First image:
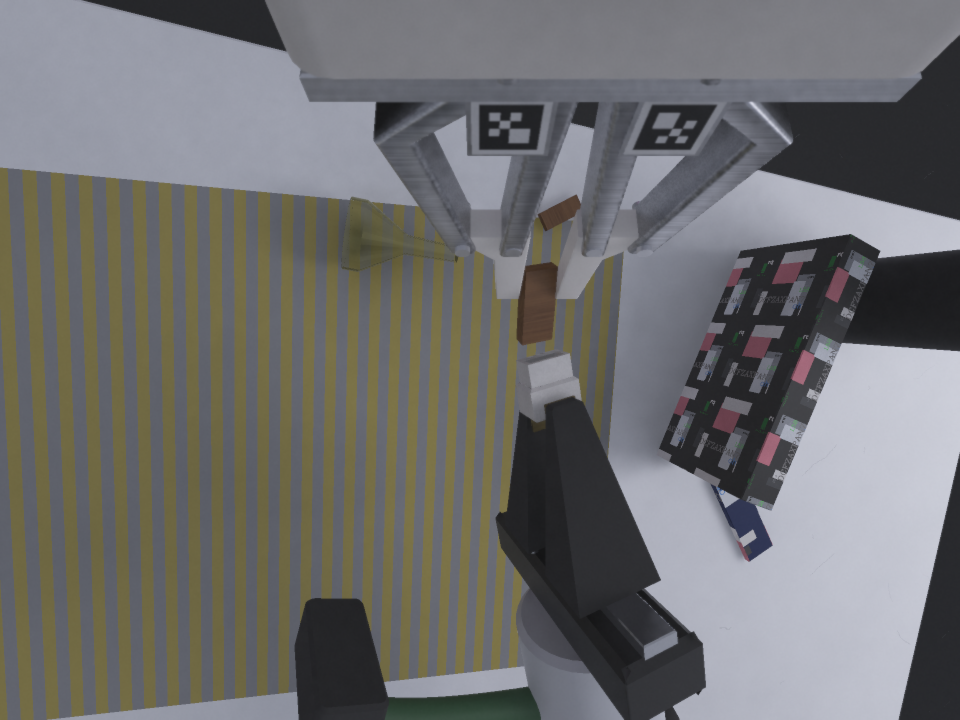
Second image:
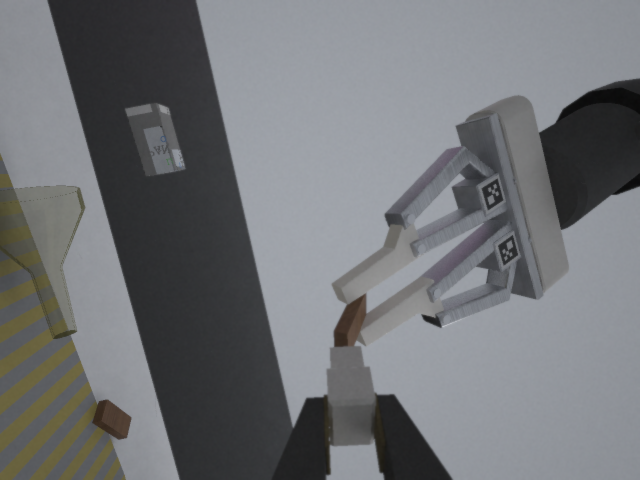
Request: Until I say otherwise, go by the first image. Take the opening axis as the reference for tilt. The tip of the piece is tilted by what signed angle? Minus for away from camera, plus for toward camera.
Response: -18°

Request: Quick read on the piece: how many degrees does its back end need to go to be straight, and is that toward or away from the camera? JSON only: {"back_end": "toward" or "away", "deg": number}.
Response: {"back_end": "away", "deg": 18}

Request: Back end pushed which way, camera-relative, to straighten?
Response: Away from the camera.

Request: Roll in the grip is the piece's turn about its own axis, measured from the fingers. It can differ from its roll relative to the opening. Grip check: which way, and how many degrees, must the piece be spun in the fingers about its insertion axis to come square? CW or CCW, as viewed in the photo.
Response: CW 21°

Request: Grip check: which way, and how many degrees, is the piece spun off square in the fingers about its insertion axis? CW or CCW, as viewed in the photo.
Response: CCW 21°

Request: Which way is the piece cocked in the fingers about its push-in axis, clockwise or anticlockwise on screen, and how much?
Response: anticlockwise, 21°

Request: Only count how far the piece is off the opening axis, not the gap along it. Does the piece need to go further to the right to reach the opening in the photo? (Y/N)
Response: Y

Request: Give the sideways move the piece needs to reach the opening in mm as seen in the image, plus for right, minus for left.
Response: +2 mm

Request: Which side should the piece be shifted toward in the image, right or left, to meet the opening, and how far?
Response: Right, 2 mm

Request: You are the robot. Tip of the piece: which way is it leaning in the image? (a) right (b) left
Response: b

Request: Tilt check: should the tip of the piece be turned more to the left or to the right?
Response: right

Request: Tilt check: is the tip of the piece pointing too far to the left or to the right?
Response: left
